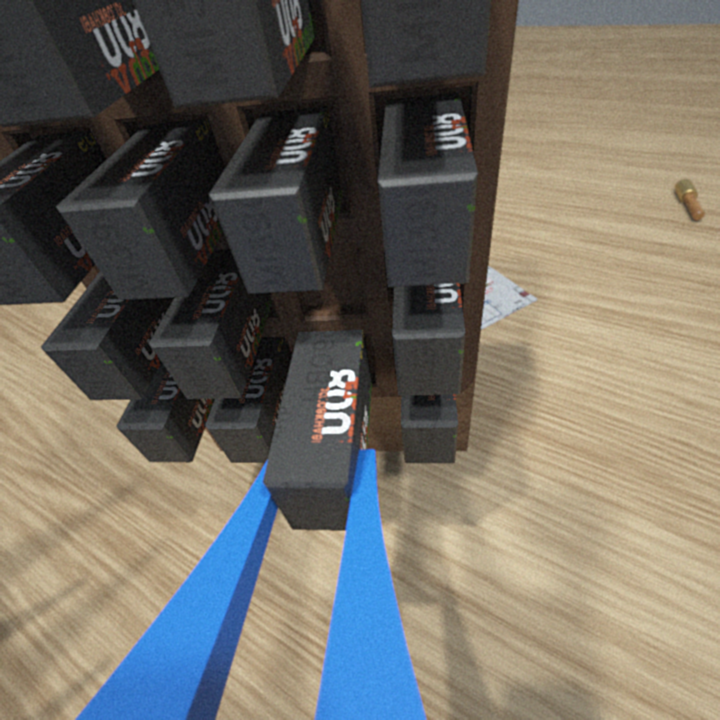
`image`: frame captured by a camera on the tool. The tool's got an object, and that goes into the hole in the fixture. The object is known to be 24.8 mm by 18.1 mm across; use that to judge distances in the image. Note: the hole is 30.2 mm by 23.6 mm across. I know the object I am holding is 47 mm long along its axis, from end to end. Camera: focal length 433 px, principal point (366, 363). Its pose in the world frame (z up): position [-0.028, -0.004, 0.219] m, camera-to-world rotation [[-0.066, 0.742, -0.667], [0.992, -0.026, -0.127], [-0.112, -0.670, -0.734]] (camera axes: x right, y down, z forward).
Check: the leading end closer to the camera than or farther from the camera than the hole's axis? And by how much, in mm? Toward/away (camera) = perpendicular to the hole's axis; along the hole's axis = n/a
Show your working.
Leading end at (337, 359), hole at (326, 284)
Gap along the axis ≈ 31.2 mm
Pushed straight in, it lands at (347, 293)
Its miss has a component of 4.4 px farther from the camera
Scale that way ≈ 2.29 px/mm
Offset = 4.4 / 2.29 = 1.9 mm
=> Farther, 1.9 mm

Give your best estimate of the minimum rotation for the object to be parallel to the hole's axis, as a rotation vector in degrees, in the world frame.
[0, 0, 0]

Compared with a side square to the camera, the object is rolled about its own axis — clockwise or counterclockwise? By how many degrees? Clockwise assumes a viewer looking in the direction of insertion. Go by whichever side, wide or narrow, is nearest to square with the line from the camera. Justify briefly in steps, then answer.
Across its leading end, its midline runs from (310, 359) to (365, 358)
Square to the camera, that would run from (310, 355) to (364, 363)
So it's rolled about 15° counterclockwise
=> Counterclockwise, 15°

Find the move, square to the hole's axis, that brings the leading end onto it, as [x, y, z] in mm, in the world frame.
[0.0, -6.6, 4.0]

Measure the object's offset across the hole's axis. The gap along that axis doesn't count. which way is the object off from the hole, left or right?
right

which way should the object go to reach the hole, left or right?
left

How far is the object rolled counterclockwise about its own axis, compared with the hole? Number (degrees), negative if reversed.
0

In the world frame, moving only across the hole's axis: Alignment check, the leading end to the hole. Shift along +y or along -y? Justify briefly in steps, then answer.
Move right ≈ -7.5 mm, along [0.00, 0.96, -0.30]
Move farther from the camera ≈ -1.9 mm, along [0.00, -0.30, -0.96]
y: -7.5 × 0.96 + -1.9 × -0.3 = -6.6 mm
=> -y

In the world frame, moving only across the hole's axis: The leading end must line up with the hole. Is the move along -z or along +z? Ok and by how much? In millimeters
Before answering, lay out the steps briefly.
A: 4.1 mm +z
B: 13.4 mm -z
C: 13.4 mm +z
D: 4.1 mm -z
Move right ≈ -7.5 mm, along [0.00, 0.96, -0.30]
Move farther from the camera ≈ -1.9 mm, along [0.00, -0.30, -0.96]
z: -7.5 × -0.3 + -1.9 × -0.96 = 4.1 mm
=> A
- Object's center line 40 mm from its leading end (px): (319, 483)
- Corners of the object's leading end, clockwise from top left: (302, 332), (360, 330), (369, 383), (318, 384)
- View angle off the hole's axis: 39°
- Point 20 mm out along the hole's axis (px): (318, 324)
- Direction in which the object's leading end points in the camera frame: [0.06, -0.74, 0.67]
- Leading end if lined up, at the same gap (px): (313, 350)
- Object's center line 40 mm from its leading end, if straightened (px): (319, 483)
